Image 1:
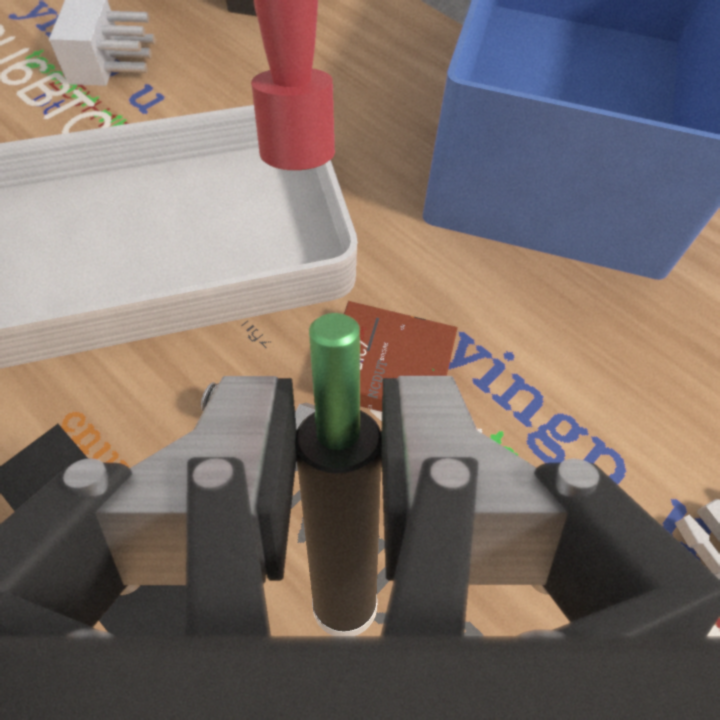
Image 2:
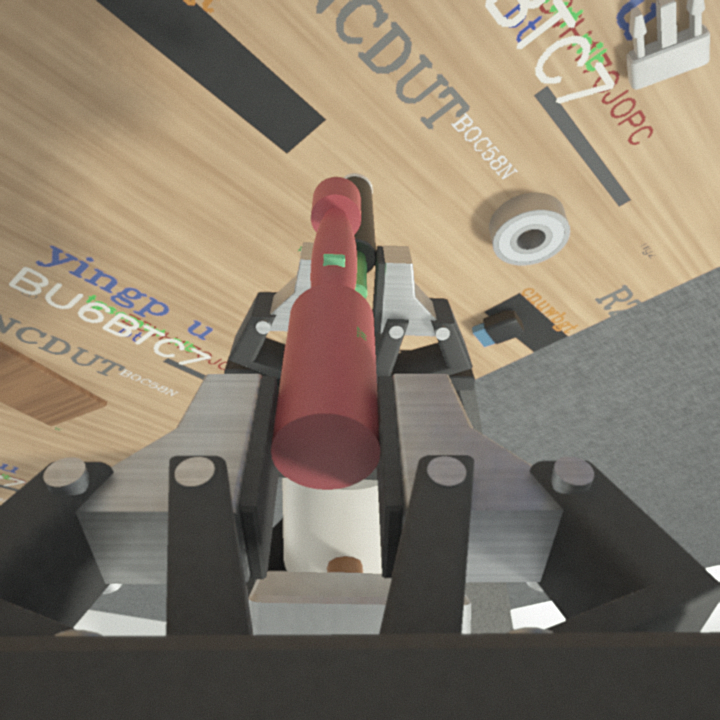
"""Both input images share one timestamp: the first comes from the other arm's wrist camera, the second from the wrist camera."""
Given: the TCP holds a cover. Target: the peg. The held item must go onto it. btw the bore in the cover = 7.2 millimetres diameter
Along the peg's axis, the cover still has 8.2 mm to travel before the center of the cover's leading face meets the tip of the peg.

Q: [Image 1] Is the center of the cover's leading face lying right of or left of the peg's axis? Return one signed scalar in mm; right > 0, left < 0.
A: -3.8
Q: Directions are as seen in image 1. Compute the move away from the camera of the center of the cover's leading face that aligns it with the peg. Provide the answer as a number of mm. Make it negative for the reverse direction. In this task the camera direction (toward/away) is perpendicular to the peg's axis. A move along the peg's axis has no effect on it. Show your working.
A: Image 1: leading end at x=297, y=154, peg at x=334, y=326
Image 2: leading end at x=336, y=199, peg at x=356, y=294
Let g be the gap along the axis, d the offset away from image 1's camera, and s the offset to the right in image 1
s ≈ -3.8 mm
In image 1 it looks 27.5 mm out along the axis: 0.77 g + 0.64 d + 0.02 s = 27.5
In image 2 it looks -24.0 mm out along the axis: 0.52 g - 0.85 d - 0.02 s = -24.0
Solving: g = 8.1 mm, d = 33.3 mm
Answer: -33.3
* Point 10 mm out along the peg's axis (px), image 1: x=331, y=261
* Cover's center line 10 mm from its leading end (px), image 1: x=292, y=89
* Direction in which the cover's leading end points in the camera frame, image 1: [0.00, 0.73, 0.68]
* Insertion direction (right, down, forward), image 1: [0.00, 0.73, 0.68]
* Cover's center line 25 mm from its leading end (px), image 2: x=334, y=245
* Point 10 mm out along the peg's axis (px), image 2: x=356, y=313
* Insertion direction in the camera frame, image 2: [-0.01, -0.61, 0.79]
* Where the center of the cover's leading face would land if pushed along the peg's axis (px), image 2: x=337, y=186
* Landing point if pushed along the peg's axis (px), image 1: x=300, y=201
